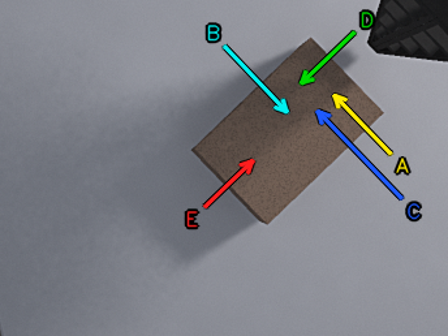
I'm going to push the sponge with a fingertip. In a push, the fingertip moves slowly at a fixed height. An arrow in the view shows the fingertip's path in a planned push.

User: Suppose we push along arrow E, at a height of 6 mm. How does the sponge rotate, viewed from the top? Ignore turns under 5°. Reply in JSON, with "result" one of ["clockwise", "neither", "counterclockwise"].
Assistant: {"result": "neither"}
